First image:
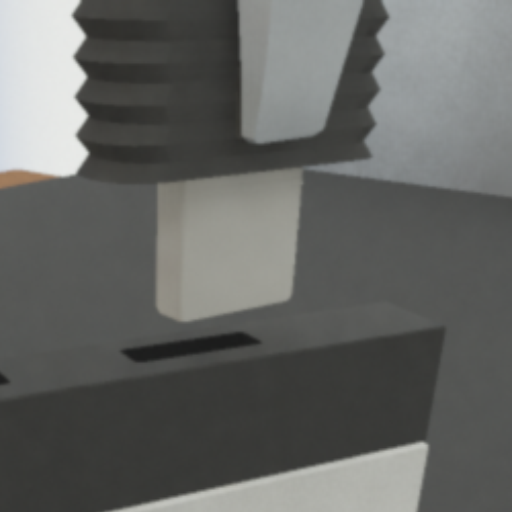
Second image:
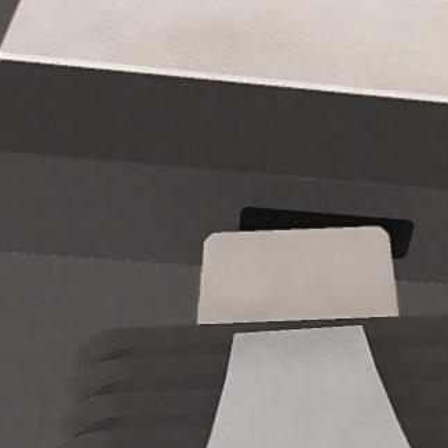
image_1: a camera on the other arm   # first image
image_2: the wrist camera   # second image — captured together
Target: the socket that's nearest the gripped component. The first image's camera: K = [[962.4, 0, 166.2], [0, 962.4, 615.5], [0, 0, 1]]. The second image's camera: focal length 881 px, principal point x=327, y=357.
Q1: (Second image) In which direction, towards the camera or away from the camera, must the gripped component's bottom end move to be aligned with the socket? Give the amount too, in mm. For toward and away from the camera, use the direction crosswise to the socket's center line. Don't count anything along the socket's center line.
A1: 3.8 mm away
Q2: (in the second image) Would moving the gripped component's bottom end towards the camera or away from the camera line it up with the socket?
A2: away
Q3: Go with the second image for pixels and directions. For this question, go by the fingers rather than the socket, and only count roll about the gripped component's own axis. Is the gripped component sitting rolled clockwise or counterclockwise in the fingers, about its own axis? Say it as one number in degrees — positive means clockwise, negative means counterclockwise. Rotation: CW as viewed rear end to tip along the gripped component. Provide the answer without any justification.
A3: 0
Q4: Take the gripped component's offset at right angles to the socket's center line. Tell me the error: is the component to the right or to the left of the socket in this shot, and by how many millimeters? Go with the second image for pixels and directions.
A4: To the left, 4.4 millimeters
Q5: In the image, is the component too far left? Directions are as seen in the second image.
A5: Yes
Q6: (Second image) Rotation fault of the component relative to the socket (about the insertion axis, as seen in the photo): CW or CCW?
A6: CCW
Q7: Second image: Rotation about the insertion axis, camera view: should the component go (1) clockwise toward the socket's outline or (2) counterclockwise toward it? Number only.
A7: 1
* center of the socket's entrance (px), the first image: x=192, y=346
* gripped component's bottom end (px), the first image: x=225, y=305
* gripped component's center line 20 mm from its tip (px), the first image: x=231, y=187
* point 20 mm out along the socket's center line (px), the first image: x=195, y=234
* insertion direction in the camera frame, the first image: [-0.02, 0.83, 0.56]
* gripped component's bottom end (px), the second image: x=297, y=249
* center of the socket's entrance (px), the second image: x=325, y=233
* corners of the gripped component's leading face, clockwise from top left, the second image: x=208, y=233, x=383, y=226, x=382, y=264, x=214, y=270
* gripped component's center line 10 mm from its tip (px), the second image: x=298, y=296
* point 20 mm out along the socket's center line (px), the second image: x=330, y=325
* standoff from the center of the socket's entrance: 7.8 mm
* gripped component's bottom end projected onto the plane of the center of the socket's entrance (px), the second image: x=296, y=215
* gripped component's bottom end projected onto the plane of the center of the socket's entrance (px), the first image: x=223, y=348
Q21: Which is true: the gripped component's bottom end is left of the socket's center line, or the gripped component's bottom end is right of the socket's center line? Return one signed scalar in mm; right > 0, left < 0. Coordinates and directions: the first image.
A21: 5.8
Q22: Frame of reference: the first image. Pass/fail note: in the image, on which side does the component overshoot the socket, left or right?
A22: Right
